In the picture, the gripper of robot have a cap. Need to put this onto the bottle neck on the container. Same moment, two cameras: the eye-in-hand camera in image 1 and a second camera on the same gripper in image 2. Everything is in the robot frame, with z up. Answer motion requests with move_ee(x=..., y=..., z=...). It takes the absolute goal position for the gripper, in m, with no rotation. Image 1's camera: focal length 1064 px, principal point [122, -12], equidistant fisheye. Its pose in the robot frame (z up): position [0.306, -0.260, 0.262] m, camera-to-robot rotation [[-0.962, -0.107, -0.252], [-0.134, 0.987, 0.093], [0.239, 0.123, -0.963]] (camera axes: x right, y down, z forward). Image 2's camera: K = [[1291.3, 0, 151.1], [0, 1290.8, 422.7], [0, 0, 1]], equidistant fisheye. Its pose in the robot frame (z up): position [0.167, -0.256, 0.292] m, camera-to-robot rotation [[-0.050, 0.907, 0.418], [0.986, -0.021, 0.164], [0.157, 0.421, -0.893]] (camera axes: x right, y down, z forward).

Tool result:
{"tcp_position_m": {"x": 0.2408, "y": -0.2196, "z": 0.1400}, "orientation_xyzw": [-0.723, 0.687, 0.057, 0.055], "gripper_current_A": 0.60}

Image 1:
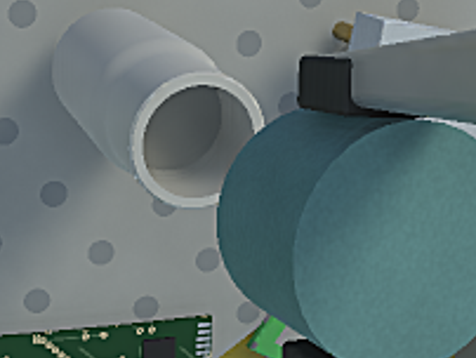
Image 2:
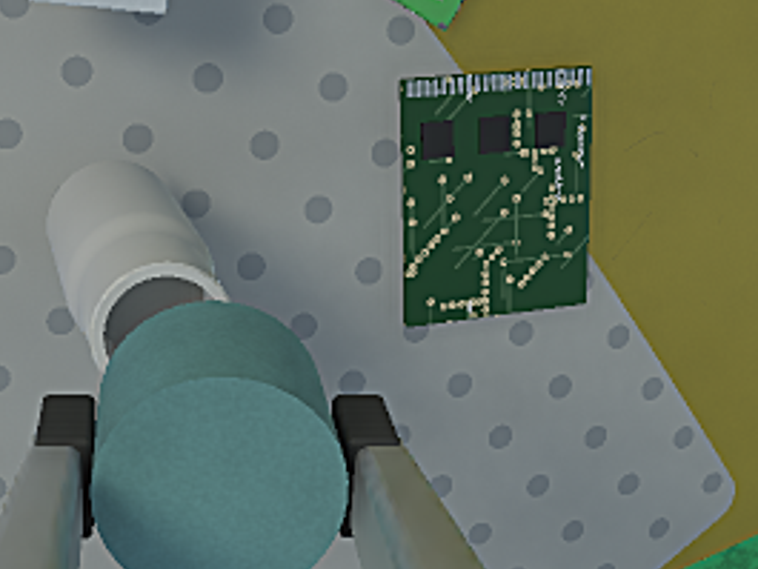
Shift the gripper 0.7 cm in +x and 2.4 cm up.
move_ee(x=0.2478, y=-0.2196, z=0.1640)
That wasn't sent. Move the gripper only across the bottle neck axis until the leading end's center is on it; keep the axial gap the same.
move_ee(x=0.2457, y=-0.2191, z=0.1400)
